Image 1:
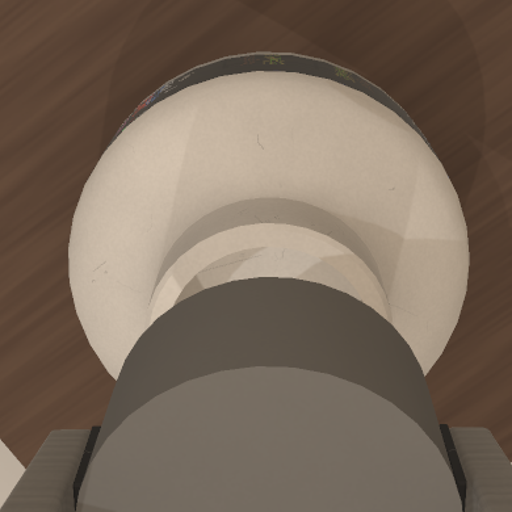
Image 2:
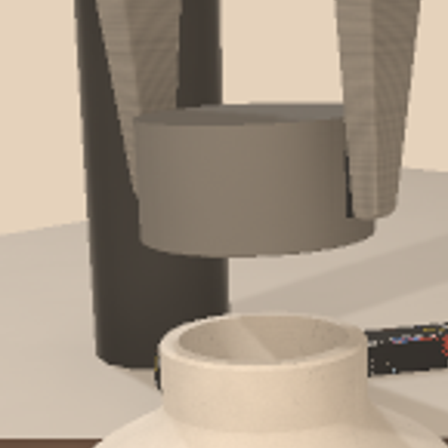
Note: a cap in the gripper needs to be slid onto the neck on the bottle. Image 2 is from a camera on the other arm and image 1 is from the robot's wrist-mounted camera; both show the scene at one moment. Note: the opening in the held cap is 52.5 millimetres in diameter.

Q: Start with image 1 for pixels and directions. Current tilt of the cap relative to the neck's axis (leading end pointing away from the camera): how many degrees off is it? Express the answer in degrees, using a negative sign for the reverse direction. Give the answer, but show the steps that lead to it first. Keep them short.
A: Leading end at (271, 423)
20 mm back along its center line: (270, 498)
If it were straight, that would be at (271, 498)
The difference has a component of 0.1 px further from the camera
At about 5.56 px/mm, that's 0.1 / 5.56 = 0.0 mm
Its rear end leans asin(0.0 / 20) = 0° that way
So: 0

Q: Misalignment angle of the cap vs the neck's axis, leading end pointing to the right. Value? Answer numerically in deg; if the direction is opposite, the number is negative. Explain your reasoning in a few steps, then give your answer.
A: Leading end at (271, 423)
20 mm back along its center line: (270, 498)
If it were straight, that would be at (271, 498)
The difference has a component of 1.7 px to the left
At about 6.52 px/mm, that's 1.7 / 6.52 = 0.3 mm
Its rear end leans asin(0.3 / 20) = 1° that way, so its leading end points to the right
So: +1

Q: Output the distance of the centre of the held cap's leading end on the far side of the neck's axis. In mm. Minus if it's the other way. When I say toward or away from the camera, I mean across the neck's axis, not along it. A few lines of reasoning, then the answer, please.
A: Image 1: leading end at (271, 423), neck at (269, 342)
Image 2: leading end at (258, 234), neck at (263, 336)
Let g be the gap along the axis, d the offset away from image 1's camera, and s the offset to the right in image 1
s ≈ 0.5 mm
In image 1 it looks 13.7 mm out along the axis: 0.48 g + 0.88 d = 13.7
In image 2 it looks 24.8 mm out along the axis: 0.96 g - 0.21 d - 0.16 s = 24.8
Solving: g = 26.2 mm, d = 1.3 mm
So: +1.3

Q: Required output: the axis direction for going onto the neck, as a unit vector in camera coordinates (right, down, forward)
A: [-0.02, -0.27, 0.96]

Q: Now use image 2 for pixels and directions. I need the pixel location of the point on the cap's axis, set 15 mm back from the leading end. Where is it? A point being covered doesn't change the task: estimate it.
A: (255, 172)

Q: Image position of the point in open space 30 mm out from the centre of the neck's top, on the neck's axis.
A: (259, 216)

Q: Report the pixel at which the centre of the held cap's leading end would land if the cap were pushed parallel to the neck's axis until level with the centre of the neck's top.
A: (261, 338)

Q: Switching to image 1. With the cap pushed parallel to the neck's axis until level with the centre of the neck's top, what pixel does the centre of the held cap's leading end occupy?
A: (271, 348)
